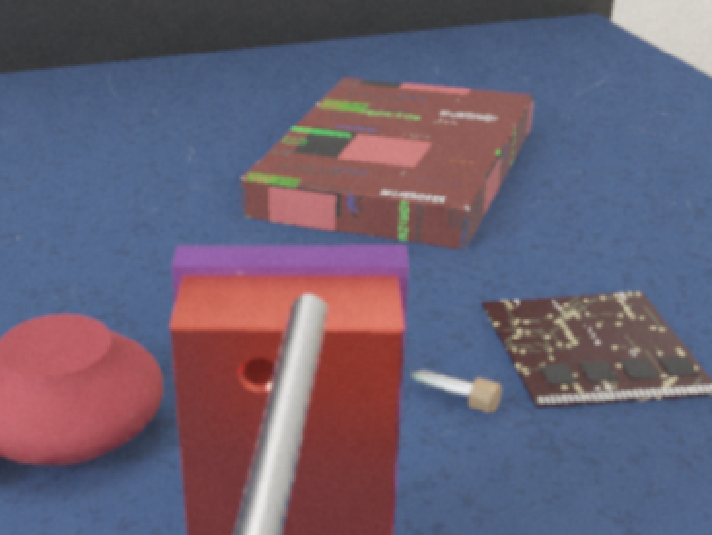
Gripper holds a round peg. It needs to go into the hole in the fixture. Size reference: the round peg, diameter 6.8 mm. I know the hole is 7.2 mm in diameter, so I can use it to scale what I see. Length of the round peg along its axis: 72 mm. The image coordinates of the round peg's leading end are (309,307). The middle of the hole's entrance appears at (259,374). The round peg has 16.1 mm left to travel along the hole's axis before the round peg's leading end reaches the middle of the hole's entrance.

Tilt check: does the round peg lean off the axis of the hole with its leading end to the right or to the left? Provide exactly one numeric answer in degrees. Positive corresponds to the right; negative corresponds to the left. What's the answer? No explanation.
7
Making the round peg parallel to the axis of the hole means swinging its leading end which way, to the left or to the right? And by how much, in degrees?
left, 7°
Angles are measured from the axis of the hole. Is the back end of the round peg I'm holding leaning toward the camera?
No.
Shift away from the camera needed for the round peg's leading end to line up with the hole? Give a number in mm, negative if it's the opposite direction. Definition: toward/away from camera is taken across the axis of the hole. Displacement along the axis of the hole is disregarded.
26.1
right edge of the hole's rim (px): (276,375)
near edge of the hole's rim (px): (260,359)
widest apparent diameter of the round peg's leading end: 30 px
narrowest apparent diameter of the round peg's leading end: 23 px
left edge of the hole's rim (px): (242,373)
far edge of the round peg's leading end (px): (309,318)
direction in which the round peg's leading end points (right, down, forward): [0.21, -0.65, 0.73]
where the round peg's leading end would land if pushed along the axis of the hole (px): (311,265)
